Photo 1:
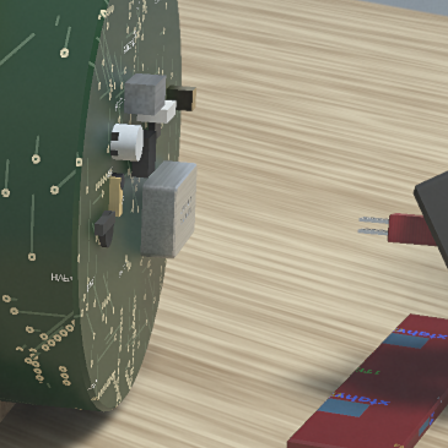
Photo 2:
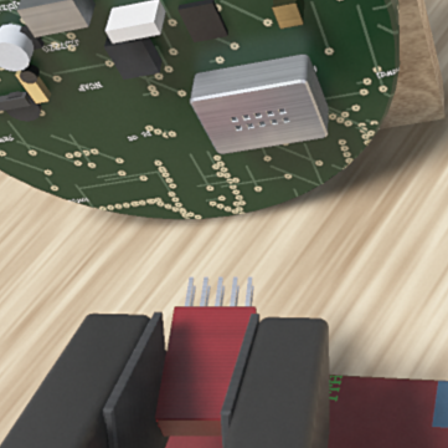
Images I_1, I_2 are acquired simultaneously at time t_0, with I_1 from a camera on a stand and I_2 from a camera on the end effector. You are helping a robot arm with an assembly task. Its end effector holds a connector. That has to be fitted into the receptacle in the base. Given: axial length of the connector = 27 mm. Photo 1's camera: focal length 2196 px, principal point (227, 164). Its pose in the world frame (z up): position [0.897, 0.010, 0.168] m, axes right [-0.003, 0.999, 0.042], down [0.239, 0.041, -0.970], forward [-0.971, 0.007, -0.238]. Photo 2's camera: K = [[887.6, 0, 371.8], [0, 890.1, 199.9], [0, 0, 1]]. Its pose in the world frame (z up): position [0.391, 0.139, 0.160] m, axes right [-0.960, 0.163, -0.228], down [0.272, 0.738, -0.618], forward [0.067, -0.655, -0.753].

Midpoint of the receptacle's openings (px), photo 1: (186, 210)
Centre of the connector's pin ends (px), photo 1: (360, 224)
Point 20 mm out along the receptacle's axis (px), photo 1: (274, 218)
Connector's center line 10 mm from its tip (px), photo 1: (406, 228)
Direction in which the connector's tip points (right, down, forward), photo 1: [-0.98, -0.08, 0.16]
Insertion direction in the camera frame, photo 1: [-0.98, -0.08, 0.16]
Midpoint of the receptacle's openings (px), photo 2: (259, 119)
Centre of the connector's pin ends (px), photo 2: (222, 282)
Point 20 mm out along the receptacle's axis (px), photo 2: (251, 195)
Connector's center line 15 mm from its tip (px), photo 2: (211, 359)
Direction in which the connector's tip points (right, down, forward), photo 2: [0.00, -0.77, 0.63]
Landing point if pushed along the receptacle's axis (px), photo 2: (243, 118)
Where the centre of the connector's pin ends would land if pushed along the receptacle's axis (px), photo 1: (183, 209)

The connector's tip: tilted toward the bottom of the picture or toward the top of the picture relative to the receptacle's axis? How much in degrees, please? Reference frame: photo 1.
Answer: 0°

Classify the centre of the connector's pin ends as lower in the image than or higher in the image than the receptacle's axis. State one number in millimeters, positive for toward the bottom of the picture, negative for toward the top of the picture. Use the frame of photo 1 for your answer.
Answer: -0.2

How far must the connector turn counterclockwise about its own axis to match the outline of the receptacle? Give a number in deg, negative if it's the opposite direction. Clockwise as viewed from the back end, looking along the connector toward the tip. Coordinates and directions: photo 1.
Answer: 13

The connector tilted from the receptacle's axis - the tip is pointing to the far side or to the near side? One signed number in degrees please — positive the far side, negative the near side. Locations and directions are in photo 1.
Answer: 0

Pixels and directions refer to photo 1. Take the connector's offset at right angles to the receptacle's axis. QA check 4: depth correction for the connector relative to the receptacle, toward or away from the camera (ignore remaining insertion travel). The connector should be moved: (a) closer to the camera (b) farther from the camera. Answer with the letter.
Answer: b
